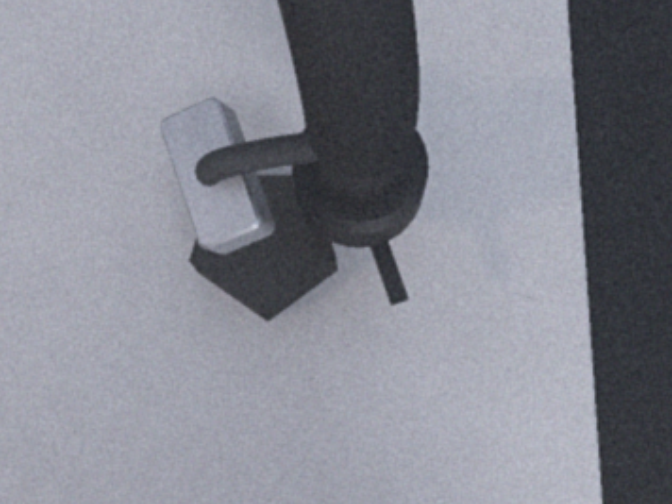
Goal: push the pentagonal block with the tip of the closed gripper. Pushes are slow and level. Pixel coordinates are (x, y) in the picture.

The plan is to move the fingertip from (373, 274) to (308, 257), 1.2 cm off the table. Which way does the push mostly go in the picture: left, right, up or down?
left

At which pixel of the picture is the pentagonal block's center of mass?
(265, 242)

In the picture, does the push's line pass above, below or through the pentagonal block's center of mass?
Through it

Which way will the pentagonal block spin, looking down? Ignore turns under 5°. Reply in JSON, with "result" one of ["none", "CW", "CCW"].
{"result": "none"}
